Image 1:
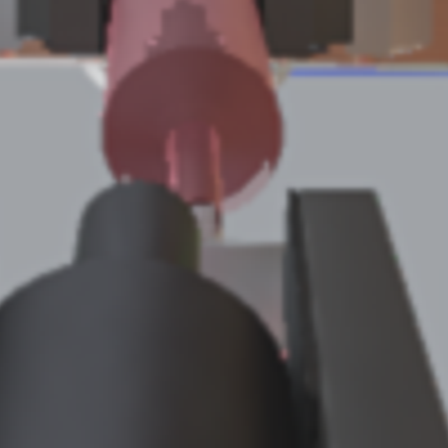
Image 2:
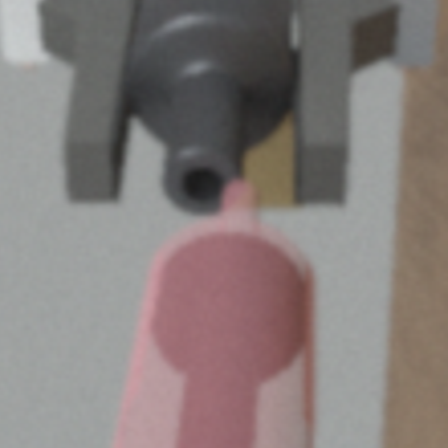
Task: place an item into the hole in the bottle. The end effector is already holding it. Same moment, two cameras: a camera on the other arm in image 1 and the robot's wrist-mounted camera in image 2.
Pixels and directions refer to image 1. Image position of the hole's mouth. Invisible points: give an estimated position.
[139, 232]

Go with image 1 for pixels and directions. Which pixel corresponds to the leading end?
[198, 221]

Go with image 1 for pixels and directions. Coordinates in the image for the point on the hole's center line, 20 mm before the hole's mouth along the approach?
[146, 136]

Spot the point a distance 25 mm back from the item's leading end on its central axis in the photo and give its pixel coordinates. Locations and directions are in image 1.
[192, 132]

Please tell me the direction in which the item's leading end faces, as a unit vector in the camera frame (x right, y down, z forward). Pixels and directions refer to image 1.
[0.04, 0.31, -0.95]

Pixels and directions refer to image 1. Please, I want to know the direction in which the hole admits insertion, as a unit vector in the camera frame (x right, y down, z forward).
[0.00, 0.42, -0.91]

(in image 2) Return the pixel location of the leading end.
[242, 195]

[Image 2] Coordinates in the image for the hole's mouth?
[202, 184]

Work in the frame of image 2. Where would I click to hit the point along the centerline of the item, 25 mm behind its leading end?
[231, 294]

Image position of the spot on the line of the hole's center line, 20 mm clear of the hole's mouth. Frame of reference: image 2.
[195, 275]

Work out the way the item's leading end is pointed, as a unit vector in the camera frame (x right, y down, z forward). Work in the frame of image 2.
[0.02, -0.60, 0.80]

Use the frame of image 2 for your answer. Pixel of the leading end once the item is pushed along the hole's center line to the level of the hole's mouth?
[242, 183]

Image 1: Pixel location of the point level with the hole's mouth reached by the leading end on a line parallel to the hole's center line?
[198, 236]

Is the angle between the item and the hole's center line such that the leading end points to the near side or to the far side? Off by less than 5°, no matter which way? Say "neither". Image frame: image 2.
Far side

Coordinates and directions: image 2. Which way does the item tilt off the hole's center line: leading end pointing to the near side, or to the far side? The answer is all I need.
Far side

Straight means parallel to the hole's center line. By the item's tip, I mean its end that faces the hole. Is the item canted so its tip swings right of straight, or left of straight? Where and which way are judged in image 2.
Right

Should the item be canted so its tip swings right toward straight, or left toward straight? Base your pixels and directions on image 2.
Left

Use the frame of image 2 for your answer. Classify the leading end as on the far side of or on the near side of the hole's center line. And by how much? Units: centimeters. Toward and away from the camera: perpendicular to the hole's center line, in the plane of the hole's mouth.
0.06 cm to the near side

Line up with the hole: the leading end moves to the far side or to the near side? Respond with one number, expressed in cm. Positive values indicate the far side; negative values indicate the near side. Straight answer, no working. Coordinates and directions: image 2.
0.06
